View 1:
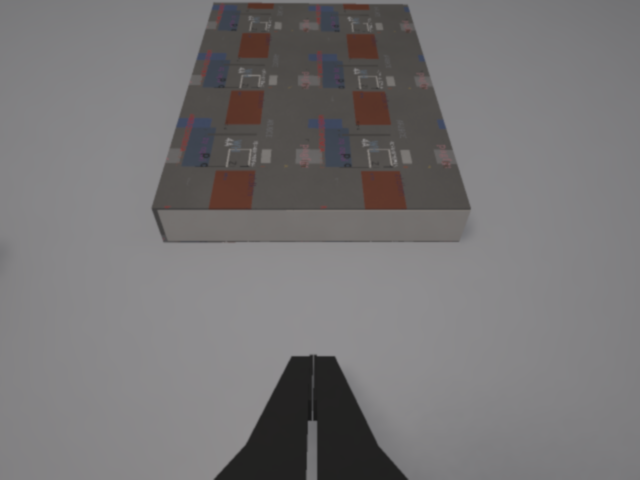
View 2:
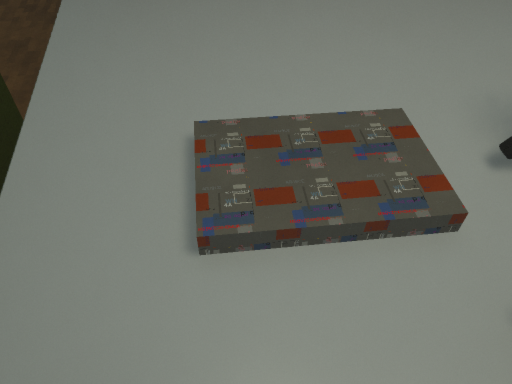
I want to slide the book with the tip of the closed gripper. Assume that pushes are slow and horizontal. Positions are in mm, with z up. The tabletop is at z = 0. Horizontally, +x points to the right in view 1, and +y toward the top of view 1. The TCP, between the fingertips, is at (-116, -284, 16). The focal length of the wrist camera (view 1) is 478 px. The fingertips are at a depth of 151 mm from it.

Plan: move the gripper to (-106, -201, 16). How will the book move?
It slides along with almost no turn.
